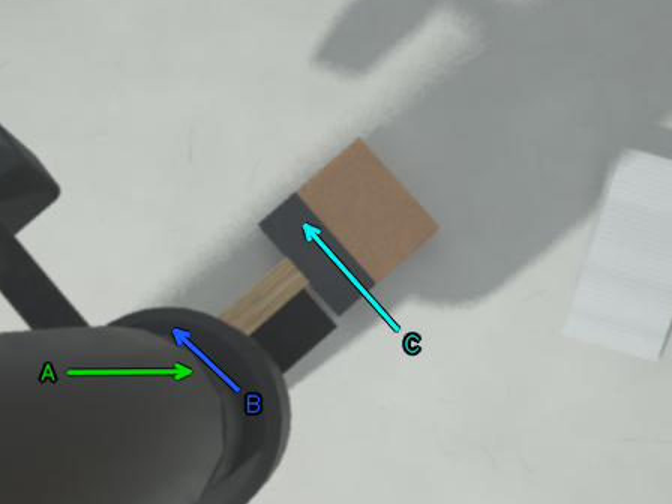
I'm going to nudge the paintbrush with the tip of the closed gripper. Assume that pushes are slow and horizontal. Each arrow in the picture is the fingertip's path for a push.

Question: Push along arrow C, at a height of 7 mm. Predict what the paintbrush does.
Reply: It slides, and turns counterclockwise by about 15° (seen from above).
